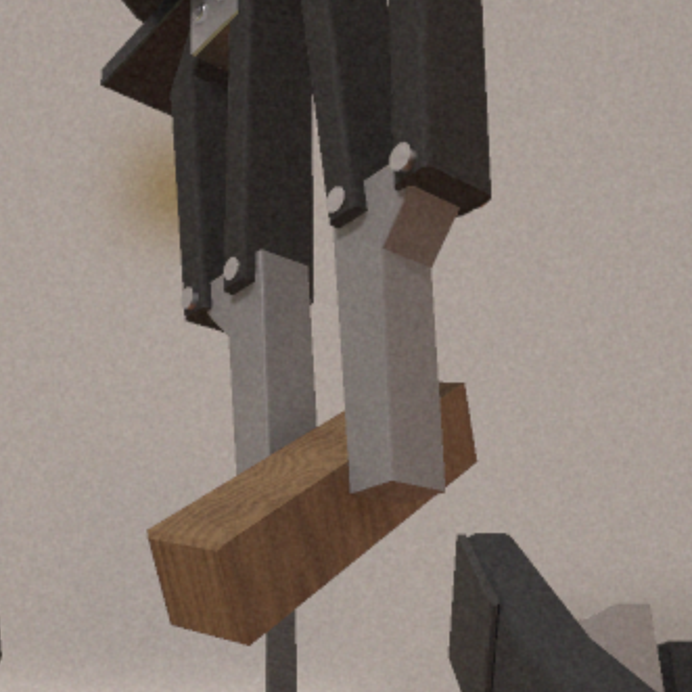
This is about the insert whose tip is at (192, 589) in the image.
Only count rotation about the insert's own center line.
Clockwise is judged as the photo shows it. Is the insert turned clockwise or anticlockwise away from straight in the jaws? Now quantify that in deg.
Clockwise, 20°
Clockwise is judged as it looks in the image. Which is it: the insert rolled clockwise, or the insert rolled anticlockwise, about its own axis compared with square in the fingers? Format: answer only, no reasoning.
Clockwise
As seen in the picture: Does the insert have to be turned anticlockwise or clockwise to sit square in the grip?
Anticlockwise
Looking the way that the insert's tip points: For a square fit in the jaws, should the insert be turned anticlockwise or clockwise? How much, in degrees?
Clockwise, 20°
